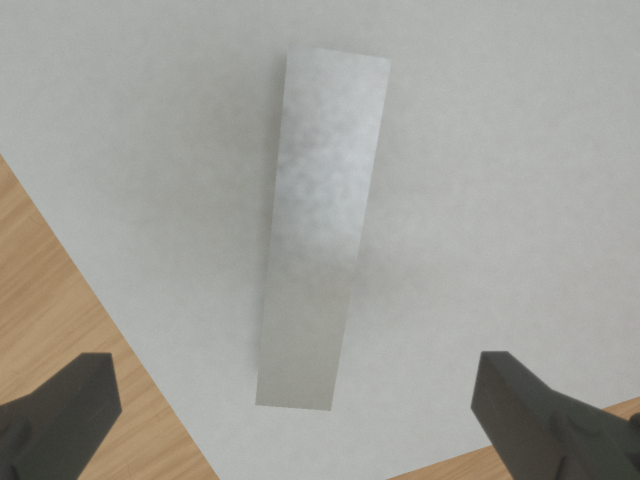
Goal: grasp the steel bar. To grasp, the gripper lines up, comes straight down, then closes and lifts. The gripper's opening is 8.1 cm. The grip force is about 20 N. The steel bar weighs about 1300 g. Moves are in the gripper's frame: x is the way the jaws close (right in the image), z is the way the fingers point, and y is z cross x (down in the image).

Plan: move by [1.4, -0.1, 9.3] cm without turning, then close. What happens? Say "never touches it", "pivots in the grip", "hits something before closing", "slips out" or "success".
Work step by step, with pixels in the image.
Open fingertips: [247, 246] and [414, 248]
Their height above the table: 1.2 cm
Way in: clear.
The fingers overlap it by 1.4 cm from their tips.
Width at the pads: 3.9 cm
Once gripped, the pads press on it head-on.
Weight: about 1300 g
Center of mass: [312, 248], 0.1 cm horizontally from the middle of where it's gripped
The pads can hold that.
Answer: success
